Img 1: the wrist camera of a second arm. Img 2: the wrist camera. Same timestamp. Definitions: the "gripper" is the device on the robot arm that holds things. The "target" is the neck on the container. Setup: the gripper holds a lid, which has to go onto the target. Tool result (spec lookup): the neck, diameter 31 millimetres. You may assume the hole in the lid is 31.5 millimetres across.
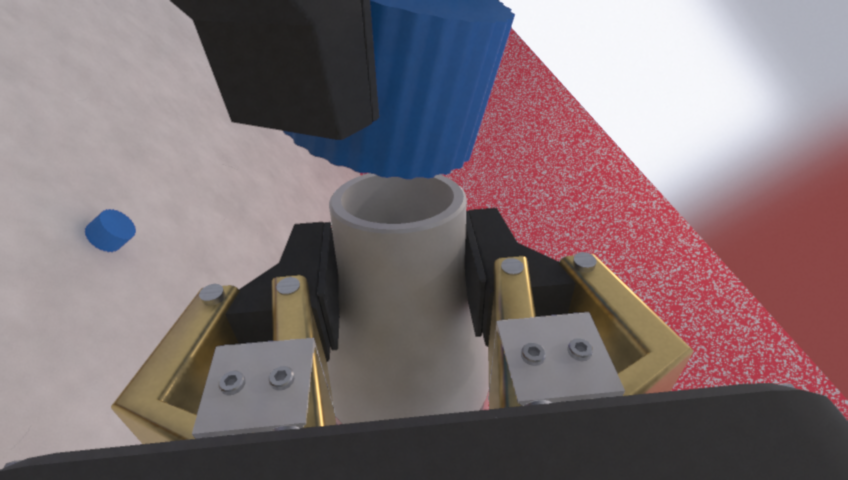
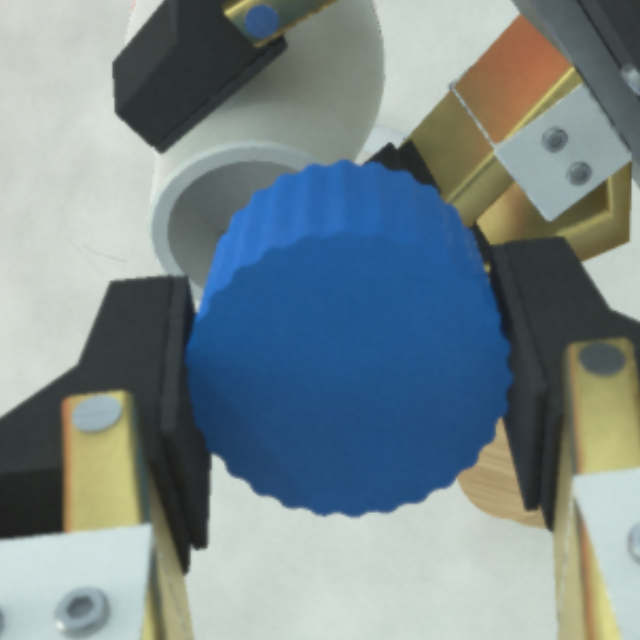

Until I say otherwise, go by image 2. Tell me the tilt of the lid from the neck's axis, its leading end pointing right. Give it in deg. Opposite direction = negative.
3.3

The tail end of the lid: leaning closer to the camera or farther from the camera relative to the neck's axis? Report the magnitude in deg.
14.3° closer

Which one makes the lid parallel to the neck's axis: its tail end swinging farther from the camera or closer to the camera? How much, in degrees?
14.3° farther

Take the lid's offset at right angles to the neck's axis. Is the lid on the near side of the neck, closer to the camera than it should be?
Yes

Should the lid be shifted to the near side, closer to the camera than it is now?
No

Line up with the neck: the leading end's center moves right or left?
left

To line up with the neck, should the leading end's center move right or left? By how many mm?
12 mm left

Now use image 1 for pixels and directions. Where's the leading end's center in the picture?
[378, 127]

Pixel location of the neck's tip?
[397, 195]

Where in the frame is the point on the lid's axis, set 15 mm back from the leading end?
[393, 42]

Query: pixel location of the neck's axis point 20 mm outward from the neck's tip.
[393, 107]

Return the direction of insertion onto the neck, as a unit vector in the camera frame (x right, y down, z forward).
[0.02, 0.84, 0.54]

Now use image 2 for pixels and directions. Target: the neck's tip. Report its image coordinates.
[256, 236]

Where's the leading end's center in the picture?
[348, 292]

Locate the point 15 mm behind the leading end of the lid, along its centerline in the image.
[349, 346]

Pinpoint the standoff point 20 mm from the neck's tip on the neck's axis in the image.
[256, 326]

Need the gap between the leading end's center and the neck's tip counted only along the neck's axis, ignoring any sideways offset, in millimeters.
20

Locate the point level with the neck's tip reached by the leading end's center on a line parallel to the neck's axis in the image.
[339, 203]

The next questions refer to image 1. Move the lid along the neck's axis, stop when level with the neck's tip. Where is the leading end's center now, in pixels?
[385, 224]

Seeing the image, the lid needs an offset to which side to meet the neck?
The right

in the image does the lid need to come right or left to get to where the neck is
right
